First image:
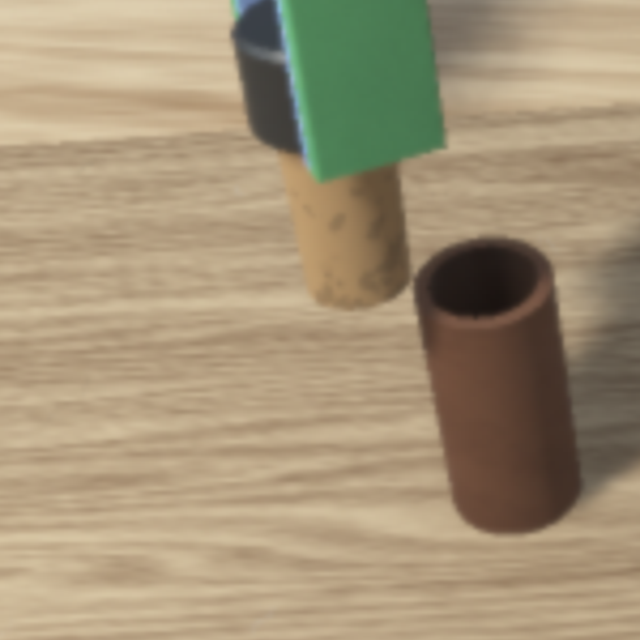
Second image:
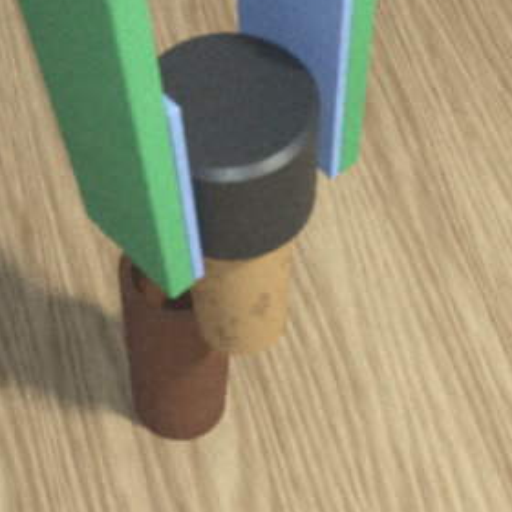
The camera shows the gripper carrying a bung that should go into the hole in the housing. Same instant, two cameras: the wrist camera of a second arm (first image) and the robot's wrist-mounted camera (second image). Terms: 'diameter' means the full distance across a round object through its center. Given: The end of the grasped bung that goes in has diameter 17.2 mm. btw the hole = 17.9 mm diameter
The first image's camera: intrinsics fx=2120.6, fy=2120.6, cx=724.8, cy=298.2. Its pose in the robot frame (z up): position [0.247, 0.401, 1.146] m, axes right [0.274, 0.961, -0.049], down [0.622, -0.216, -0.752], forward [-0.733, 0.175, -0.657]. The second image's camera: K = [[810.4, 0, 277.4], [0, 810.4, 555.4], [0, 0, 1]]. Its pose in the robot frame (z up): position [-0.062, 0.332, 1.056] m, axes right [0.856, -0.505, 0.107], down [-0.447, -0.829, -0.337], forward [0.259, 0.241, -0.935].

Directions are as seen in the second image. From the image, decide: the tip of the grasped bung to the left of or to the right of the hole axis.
Right

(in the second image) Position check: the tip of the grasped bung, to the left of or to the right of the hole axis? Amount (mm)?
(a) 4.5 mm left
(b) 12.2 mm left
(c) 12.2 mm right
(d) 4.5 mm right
c

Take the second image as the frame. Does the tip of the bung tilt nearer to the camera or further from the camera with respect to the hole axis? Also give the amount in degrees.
1 degree further

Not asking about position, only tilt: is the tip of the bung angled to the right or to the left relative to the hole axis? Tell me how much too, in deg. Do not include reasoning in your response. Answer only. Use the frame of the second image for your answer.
7 degrees right

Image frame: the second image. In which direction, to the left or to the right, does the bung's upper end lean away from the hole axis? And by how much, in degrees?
7 degrees left

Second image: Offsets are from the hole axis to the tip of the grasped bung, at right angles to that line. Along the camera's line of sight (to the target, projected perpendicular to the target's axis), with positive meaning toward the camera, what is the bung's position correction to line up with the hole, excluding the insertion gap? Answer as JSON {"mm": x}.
{"mm": -14.9}

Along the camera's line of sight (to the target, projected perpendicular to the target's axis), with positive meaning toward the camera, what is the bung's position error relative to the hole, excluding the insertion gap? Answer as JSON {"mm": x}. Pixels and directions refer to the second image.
{"mm": 14.9}
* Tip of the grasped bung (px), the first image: (359, 280)
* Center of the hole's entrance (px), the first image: (483, 281)
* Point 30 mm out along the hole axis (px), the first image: (458, 130)
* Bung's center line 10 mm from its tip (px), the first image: (350, 226)
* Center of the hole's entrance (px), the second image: (177, 271)
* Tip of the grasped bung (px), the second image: (242, 316)
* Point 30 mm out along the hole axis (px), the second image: (176, 144)
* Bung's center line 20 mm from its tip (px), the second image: (236, 238)
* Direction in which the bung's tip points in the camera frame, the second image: [0.01, 0.32, 0.95]
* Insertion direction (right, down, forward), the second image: [-0.11, 0.34, 0.94]
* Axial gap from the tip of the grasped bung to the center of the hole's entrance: 7.9 mm
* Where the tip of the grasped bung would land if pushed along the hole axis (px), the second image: (239, 342)
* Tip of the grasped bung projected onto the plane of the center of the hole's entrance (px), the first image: (367, 318)
